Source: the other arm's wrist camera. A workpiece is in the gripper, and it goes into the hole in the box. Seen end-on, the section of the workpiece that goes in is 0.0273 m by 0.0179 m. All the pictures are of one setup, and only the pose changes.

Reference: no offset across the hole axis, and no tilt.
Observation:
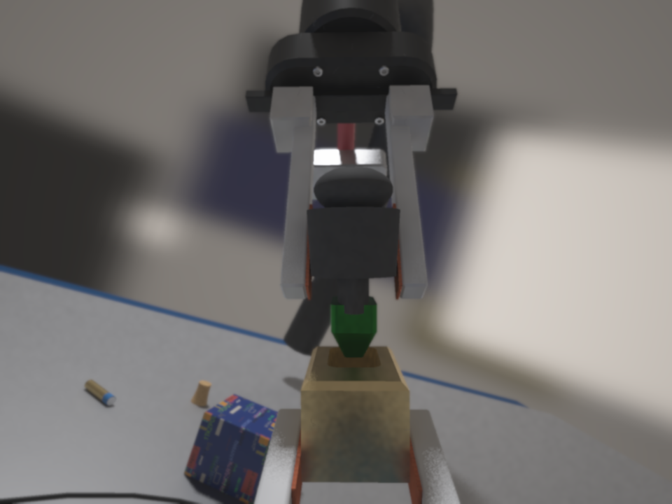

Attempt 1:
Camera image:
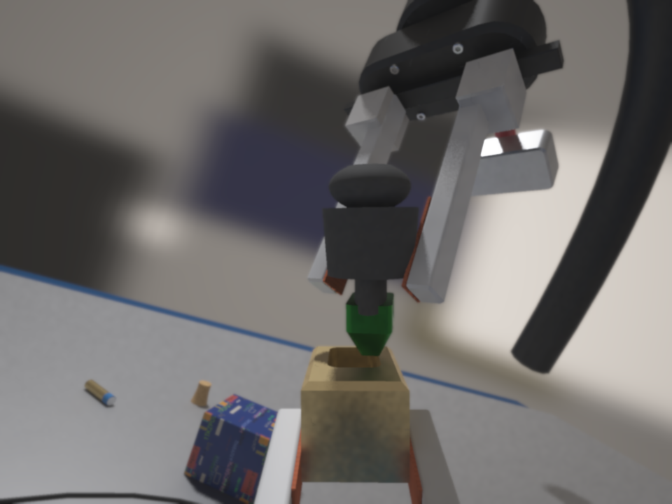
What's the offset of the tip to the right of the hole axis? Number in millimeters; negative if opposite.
7.3
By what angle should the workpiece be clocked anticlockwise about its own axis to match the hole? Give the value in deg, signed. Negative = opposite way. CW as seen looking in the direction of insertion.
8
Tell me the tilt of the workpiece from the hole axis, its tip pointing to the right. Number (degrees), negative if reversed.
0
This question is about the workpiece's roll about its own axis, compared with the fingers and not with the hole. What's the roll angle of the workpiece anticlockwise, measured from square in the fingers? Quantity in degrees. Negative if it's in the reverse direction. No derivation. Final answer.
31

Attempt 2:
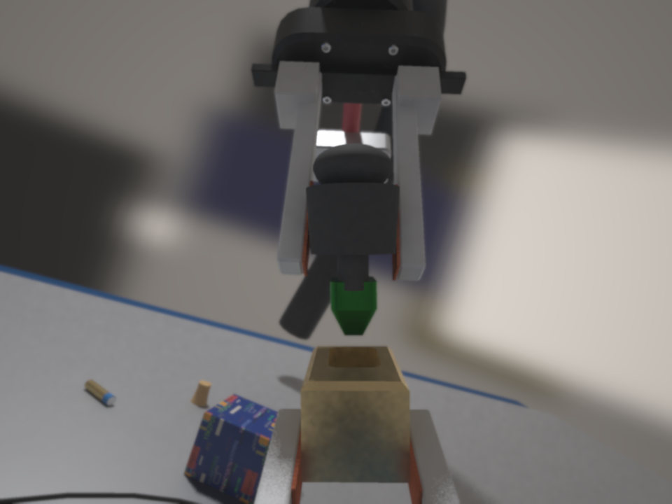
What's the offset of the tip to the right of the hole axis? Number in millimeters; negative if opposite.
0.0
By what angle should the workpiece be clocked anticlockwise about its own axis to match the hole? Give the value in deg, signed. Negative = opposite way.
0
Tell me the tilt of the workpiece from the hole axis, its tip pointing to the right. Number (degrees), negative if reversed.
0
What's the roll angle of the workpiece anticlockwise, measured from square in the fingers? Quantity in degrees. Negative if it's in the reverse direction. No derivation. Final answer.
0
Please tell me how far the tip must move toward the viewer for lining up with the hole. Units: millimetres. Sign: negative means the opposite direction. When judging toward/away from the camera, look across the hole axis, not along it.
0.0
